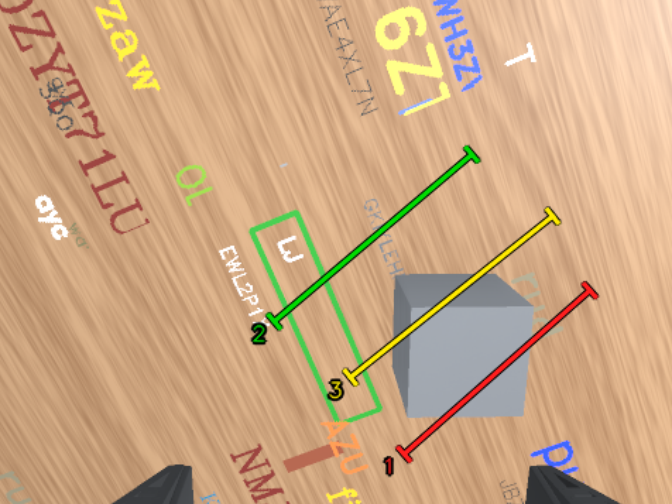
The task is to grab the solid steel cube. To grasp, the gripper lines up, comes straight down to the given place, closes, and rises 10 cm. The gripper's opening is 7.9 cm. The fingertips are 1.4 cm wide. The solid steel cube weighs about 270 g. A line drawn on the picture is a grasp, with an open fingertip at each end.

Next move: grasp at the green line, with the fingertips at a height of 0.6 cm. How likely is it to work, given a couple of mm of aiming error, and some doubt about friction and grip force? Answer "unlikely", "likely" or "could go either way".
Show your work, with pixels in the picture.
Open fingertips: [274, 321] and [471, 154]
Way in: clear.
Between the pads: nothing. They close 0.8 cm to the side of it.
Answer: unlikely
